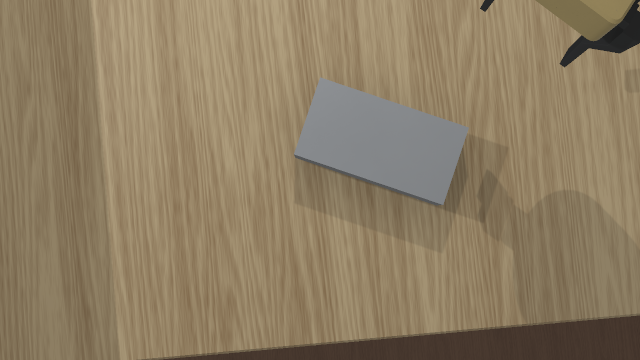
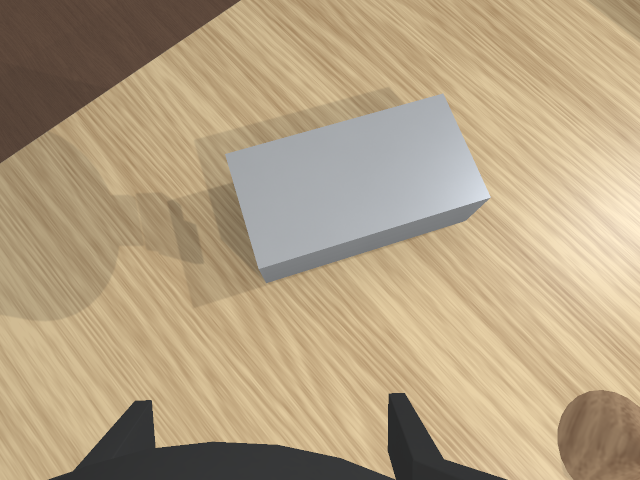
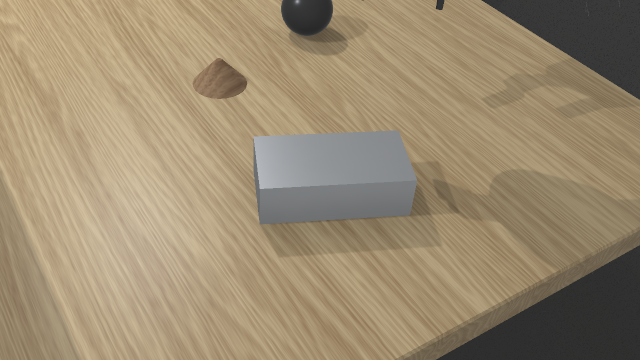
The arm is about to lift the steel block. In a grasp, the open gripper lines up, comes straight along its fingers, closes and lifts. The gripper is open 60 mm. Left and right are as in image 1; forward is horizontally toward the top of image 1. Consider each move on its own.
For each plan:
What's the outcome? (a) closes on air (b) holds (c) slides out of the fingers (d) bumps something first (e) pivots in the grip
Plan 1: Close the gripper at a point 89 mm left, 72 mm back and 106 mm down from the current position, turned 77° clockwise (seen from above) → d
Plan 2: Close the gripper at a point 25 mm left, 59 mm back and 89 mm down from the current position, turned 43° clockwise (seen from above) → c
